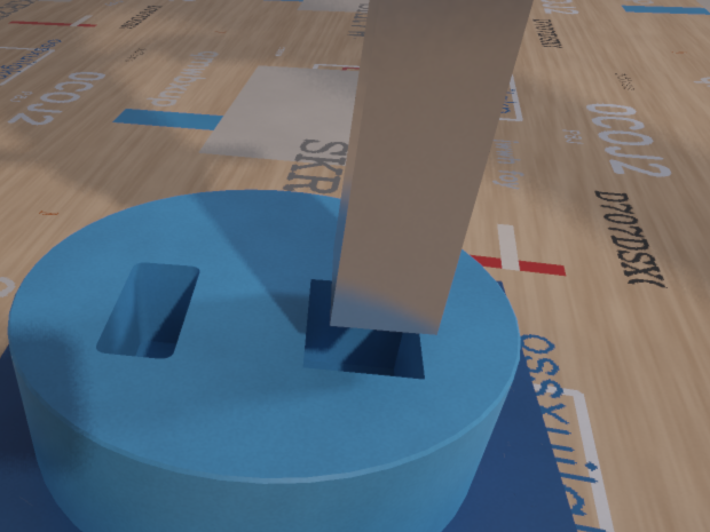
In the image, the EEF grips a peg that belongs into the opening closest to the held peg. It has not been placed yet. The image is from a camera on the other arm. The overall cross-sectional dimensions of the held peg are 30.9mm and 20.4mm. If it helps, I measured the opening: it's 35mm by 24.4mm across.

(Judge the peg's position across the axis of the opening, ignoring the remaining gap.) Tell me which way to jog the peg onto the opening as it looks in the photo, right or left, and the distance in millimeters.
Left, 2.3 millimeters

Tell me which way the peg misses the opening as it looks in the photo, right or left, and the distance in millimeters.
Right, 2.3 millimeters
